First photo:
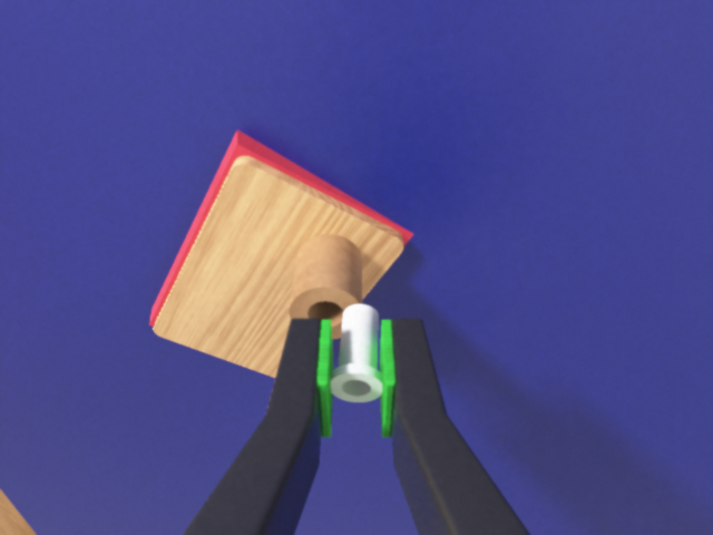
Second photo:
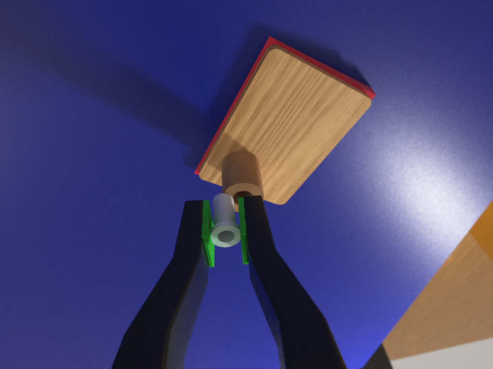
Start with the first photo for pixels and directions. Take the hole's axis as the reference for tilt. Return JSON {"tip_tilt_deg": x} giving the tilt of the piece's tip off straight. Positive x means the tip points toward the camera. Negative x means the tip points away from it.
{"tip_tilt_deg": 6}

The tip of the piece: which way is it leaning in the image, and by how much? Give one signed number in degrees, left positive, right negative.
-3°

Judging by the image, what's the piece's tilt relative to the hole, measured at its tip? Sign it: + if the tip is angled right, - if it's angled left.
3°

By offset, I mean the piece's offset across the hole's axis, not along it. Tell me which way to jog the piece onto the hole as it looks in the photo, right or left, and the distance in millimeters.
Left, 8 millimeters
